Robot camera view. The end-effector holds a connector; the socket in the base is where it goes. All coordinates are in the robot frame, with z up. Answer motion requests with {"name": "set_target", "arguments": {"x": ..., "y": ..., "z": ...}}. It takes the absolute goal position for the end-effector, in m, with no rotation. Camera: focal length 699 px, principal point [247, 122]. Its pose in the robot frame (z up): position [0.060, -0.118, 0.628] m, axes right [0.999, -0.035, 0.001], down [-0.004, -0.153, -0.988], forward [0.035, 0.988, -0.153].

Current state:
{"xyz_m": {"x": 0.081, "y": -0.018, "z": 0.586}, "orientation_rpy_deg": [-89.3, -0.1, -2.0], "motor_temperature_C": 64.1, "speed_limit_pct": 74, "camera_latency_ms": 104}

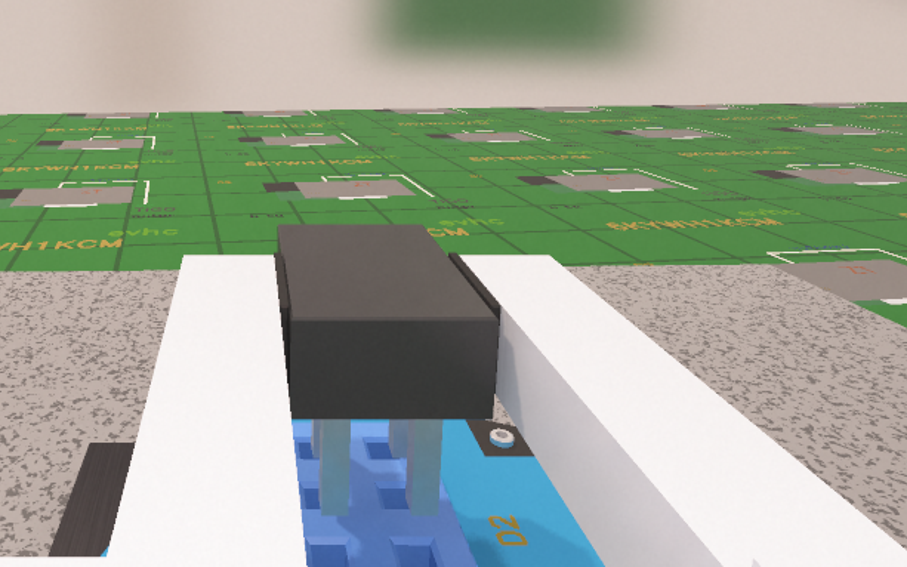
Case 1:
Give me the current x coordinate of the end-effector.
0.081
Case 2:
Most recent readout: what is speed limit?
74%
